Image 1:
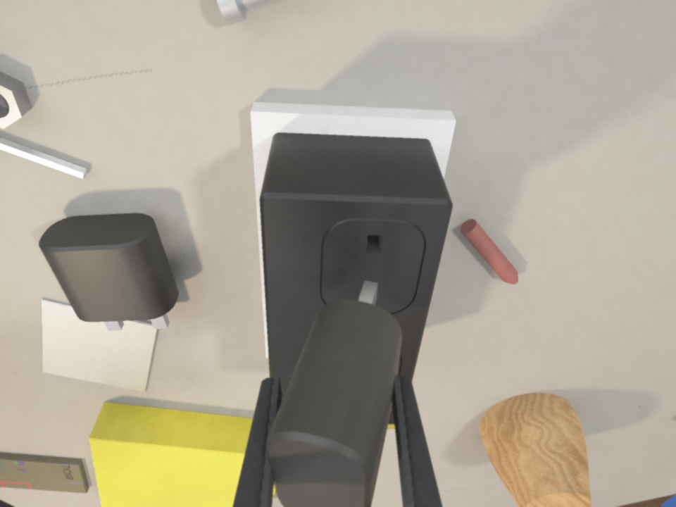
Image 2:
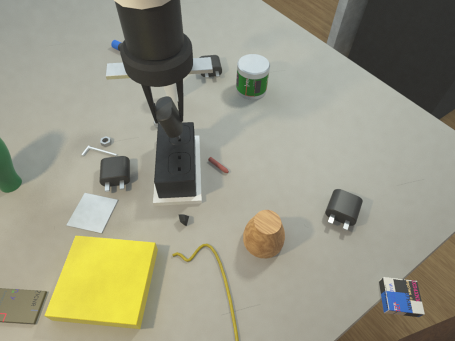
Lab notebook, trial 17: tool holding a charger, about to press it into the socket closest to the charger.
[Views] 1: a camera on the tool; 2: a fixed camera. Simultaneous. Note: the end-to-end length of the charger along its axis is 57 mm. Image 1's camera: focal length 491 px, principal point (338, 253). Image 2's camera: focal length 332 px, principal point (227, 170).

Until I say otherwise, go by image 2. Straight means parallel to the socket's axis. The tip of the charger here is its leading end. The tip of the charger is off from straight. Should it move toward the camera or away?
toward
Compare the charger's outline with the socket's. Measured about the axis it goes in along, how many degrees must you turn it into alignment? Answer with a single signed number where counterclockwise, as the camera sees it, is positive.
-3 degrees
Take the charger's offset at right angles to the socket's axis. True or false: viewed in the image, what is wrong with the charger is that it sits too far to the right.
False
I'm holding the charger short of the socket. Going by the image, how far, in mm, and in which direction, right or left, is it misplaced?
1.3 mm, left
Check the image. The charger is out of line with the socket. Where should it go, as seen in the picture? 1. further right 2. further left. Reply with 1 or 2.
1
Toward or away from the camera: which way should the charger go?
Away from the camera
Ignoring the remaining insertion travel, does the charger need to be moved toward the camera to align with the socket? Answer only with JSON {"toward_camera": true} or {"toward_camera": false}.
{"toward_camera": false}
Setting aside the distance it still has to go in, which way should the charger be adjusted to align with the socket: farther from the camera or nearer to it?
Farther
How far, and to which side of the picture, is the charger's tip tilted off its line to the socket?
16° to the right
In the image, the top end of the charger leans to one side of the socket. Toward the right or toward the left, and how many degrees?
Toward the left, 16°
